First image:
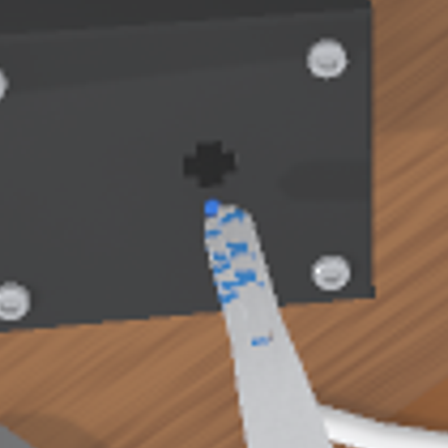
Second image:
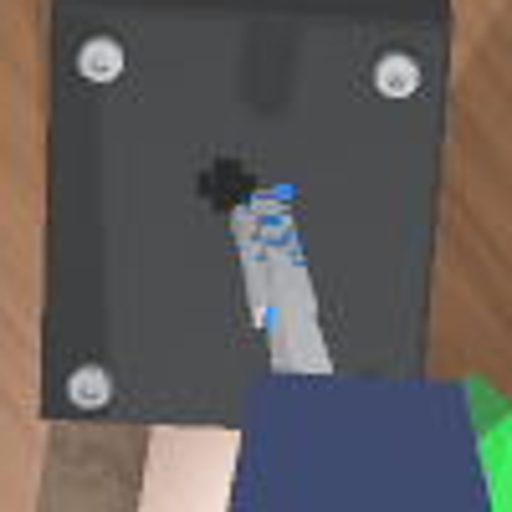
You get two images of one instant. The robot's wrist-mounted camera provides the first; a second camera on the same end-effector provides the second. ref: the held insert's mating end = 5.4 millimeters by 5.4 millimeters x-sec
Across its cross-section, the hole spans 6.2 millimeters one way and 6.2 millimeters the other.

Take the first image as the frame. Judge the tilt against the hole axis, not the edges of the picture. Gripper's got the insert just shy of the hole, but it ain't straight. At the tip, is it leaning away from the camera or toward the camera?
Toward
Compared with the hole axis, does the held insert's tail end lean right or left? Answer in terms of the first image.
right
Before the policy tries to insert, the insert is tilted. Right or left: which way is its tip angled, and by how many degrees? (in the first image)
Left, 8 degrees
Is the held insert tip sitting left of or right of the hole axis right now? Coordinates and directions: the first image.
right
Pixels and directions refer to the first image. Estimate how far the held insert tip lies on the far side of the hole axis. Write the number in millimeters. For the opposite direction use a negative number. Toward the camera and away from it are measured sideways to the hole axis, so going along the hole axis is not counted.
3.5
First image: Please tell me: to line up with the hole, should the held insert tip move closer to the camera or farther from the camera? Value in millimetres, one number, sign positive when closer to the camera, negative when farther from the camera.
3.5
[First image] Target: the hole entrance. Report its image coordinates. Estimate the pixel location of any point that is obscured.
[209, 164]
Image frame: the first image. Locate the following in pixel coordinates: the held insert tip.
[225, 220]
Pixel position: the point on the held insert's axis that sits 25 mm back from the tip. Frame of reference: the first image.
[275, 398]
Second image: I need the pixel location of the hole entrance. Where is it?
[226, 186]
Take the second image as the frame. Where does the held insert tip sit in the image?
[259, 211]
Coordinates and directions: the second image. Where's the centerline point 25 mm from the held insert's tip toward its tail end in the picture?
[294, 351]
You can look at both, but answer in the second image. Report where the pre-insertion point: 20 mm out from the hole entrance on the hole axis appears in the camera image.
[216, 317]
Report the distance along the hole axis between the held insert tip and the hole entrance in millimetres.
6.0 mm
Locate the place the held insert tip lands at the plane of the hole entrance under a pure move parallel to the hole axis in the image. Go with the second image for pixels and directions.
[260, 175]
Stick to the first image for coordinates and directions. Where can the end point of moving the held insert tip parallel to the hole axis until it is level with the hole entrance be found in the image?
[223, 188]
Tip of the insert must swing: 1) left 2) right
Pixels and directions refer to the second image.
2
